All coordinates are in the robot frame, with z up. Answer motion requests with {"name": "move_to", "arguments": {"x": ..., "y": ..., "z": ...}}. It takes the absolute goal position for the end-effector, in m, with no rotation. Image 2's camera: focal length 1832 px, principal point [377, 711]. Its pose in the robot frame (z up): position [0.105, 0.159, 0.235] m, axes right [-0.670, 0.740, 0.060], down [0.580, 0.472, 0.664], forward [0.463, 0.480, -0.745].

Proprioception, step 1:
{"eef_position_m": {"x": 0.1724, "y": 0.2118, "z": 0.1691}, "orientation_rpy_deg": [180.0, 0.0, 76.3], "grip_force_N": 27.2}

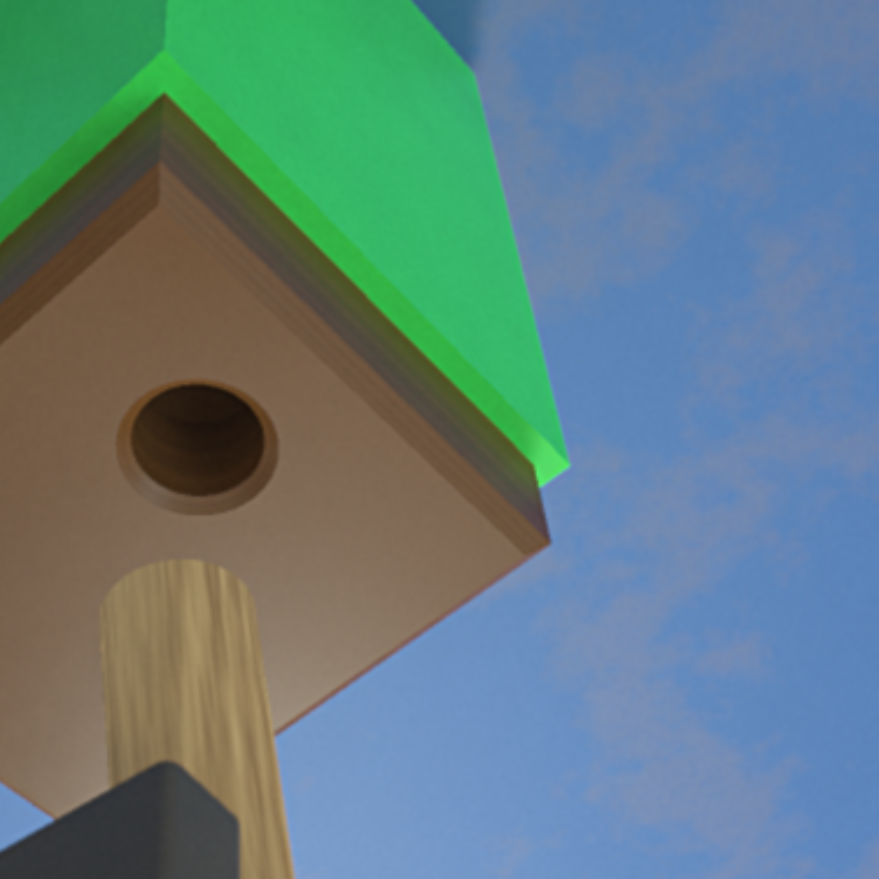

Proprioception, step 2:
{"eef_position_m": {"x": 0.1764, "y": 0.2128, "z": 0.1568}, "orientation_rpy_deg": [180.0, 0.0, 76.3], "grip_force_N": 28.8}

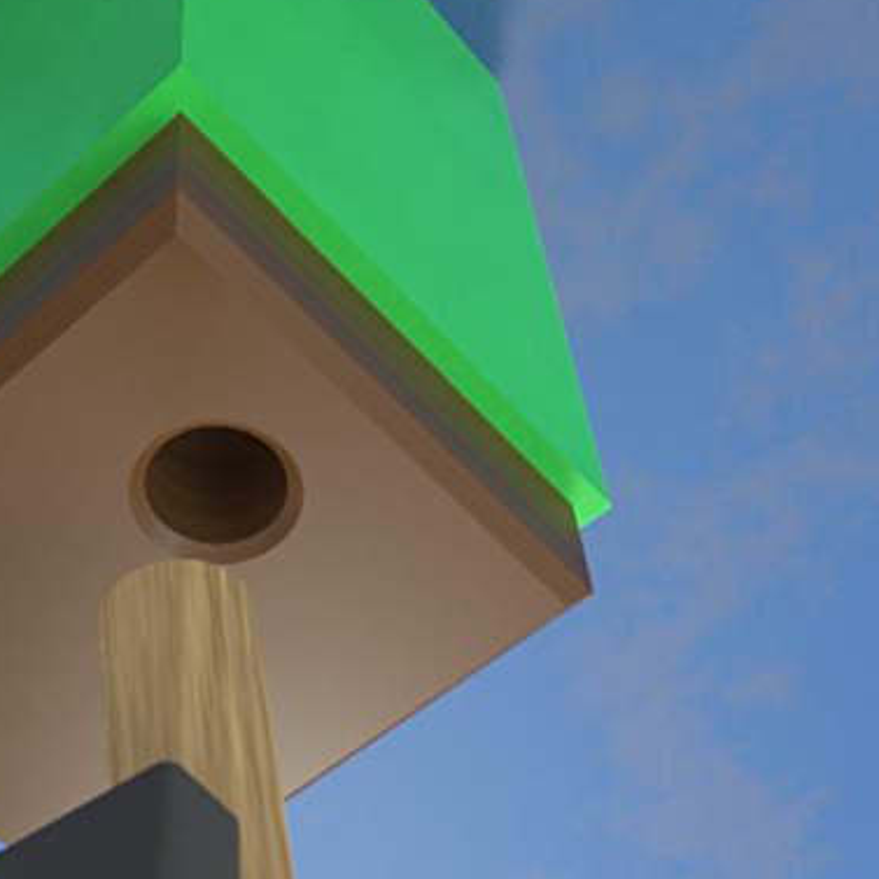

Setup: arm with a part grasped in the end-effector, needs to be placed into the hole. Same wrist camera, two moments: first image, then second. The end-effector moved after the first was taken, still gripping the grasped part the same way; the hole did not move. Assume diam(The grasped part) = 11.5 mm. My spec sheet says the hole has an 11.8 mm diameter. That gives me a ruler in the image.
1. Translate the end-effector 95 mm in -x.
{"name": "move_to", "arguments": {"x": 0.0814, "y": 0.2128, "z": 0.1568}}
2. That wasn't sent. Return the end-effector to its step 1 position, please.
{"name": "move_to", "arguments": {"x": 0.1724, "y": 0.2118, "z": 0.1691}}
